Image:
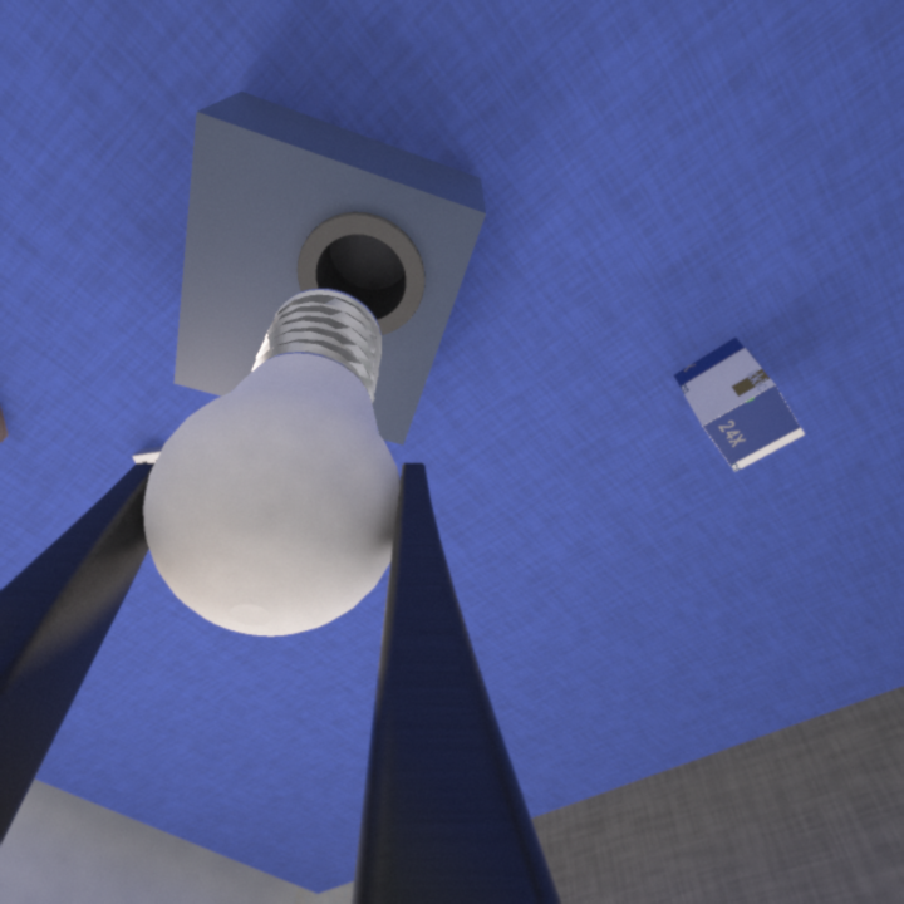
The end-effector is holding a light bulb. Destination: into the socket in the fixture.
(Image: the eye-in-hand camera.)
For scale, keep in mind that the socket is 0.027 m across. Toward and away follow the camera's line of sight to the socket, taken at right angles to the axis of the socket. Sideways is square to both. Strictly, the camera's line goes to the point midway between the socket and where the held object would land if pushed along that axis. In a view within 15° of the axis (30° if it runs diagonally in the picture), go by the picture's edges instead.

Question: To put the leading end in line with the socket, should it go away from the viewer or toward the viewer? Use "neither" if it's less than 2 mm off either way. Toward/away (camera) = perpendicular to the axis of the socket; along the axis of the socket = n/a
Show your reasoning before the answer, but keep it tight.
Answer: Leading end at [328, 334], socket at [361, 279]
Gap along the axis ≈ 45.8 mm
Pushed straight in, it lands at [354, 266]
Its miss has a component of 9.9 px toward the viewer
Scale that way ≈ 3.2 px/mm
Offset = 9.9 / 3.2 = 3.1 mm
Answer: Away

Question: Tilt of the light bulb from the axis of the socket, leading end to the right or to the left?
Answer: Left

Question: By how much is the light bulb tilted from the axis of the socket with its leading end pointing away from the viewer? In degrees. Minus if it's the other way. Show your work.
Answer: Leading end at [328, 334]
50 mm back along its center line: [284, 493]
If it were straight, that would be at [281, 464]
The difference has a component of 28.3 px away from the viewer
At about 4.36 px/mm, that's 28.3 / 4.36 = 6.5 mm
Its back end leans asin(6.5 / 50) = 7° that way, so its leading end points toward the viewer
Answer: -7

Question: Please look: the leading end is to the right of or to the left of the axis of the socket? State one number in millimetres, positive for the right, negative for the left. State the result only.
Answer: -3.2

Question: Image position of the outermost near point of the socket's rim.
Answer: [375, 237]

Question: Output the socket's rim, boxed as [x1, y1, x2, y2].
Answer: [315, 234, 406, 321]

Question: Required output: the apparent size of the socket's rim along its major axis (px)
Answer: 93 px

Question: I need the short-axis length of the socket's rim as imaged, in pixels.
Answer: 84 px

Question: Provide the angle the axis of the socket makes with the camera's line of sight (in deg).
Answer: 22°

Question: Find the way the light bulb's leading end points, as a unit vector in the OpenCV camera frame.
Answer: [0.01, -0.70, 0.72]

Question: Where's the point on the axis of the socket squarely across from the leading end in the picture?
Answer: [338, 350]
